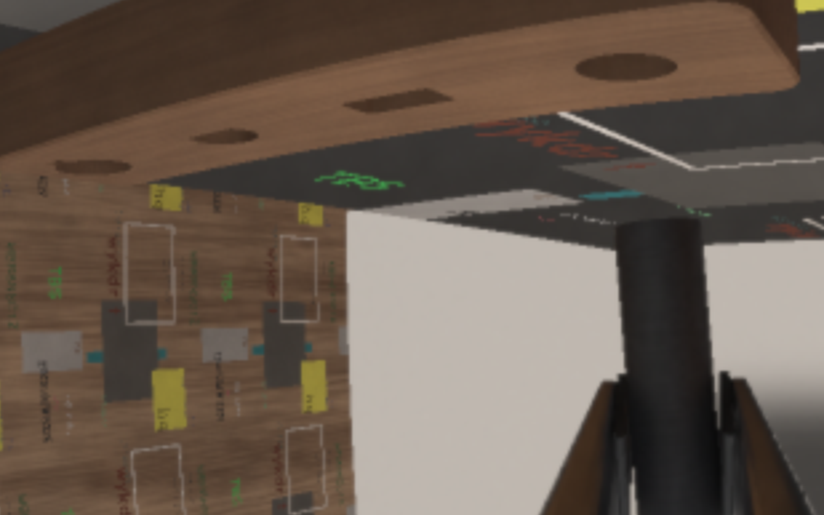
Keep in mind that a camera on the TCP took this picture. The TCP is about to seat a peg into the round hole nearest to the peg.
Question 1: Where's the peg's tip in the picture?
[657, 224]

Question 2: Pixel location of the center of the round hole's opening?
[625, 67]

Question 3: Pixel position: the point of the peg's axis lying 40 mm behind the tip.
[679, 501]

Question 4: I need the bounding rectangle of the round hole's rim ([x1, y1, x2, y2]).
[574, 53, 677, 81]

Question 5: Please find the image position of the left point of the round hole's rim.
[574, 69]

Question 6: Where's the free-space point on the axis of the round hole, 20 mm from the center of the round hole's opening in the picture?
[628, 197]

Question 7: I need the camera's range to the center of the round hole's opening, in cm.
14.7 cm

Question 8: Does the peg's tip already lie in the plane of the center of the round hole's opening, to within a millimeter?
no

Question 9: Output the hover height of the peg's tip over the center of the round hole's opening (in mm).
24.6 mm

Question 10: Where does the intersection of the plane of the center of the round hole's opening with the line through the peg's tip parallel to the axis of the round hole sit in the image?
[653, 60]

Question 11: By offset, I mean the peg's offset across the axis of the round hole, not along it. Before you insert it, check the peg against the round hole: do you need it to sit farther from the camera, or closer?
Farther

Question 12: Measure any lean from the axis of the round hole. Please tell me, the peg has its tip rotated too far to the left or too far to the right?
Too far to the left.

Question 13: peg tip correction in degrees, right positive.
3.3
